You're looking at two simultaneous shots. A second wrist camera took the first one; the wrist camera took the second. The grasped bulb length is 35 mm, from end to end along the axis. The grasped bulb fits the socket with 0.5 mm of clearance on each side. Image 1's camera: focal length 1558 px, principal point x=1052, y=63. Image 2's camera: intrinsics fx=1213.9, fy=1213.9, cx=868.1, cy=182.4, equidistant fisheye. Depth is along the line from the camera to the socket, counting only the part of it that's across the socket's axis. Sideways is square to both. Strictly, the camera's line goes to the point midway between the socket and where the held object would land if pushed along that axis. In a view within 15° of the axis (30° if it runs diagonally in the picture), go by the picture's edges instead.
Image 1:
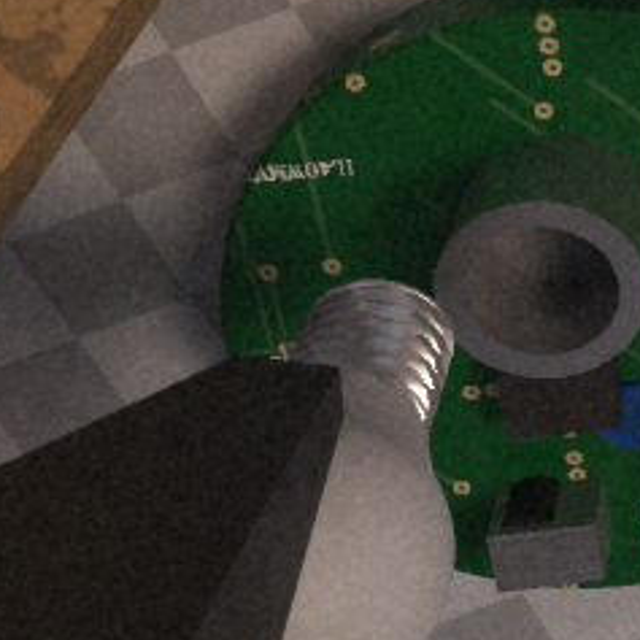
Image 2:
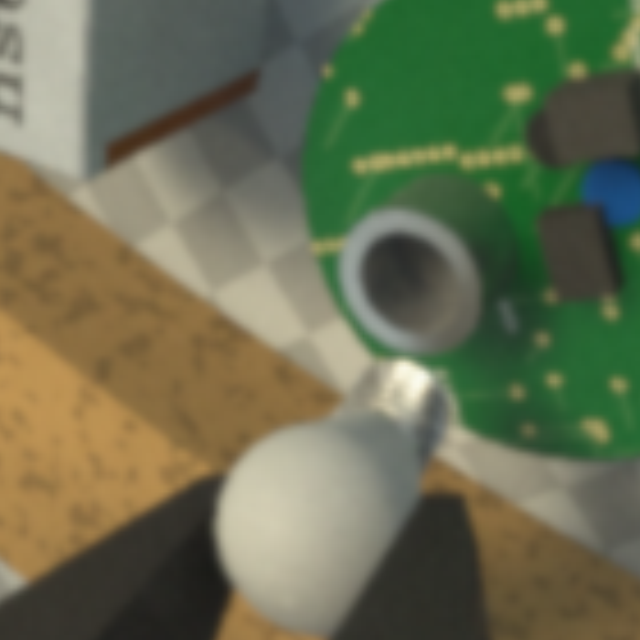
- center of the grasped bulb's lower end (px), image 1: x=381, y=334
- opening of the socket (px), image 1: x=542, y=292
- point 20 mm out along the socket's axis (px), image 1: x=504, y=435
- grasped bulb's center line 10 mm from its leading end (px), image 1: x=349, y=416
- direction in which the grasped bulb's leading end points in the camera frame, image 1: [-0.13, -0.47, 0.87]
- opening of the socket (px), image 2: x=408, y=284
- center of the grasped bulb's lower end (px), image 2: x=404, y=402
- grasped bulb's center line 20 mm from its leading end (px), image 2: x=340, y=500
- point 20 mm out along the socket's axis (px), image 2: x=329, y=364
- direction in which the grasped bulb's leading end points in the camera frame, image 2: [0.00, -0.34, 0.94]
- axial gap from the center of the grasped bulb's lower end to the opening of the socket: 6.5 mm
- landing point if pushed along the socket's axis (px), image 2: x=426, y=375
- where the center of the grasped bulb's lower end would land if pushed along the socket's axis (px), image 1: x=399, y=291
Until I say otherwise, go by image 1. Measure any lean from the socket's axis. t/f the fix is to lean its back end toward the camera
true
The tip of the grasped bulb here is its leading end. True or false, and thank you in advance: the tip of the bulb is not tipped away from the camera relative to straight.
True
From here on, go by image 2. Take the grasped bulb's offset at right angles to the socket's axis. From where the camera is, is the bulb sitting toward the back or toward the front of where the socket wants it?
back
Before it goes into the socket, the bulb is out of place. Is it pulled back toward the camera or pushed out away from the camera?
Pushed out
